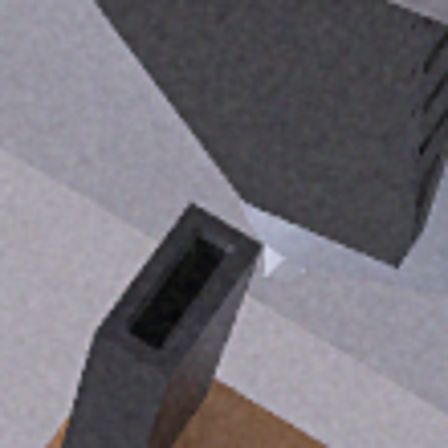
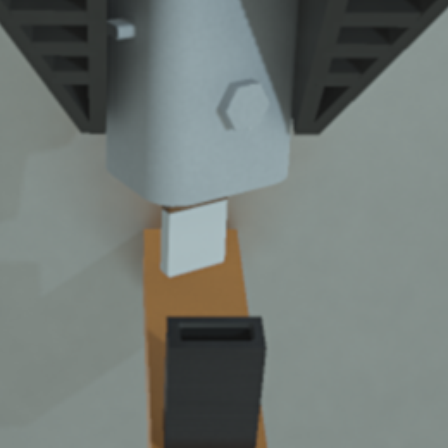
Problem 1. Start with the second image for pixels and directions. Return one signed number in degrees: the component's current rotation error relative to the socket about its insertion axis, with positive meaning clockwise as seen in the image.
-29.7

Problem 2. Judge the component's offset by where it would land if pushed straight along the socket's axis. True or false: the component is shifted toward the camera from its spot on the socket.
False

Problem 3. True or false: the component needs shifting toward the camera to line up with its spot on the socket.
True

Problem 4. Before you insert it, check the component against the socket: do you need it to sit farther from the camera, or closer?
Closer

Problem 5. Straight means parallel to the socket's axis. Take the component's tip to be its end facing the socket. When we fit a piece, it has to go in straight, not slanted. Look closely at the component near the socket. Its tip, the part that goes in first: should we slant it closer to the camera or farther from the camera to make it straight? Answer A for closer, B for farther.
B

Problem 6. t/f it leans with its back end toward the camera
false

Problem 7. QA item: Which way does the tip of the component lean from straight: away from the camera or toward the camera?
The tip leans 13.6° toward the camera.

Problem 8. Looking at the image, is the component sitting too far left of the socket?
Yes

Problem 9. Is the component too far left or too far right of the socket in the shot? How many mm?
Left, 4 mm

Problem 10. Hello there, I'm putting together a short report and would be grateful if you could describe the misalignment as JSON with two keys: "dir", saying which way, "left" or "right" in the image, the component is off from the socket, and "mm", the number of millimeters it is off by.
{"dir": "left", "mm": 4}

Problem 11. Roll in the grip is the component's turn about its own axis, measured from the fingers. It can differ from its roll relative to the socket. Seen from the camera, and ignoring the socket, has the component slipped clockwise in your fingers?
No

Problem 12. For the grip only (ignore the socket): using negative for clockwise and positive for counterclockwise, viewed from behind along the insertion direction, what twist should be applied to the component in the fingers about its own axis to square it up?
-29.7°
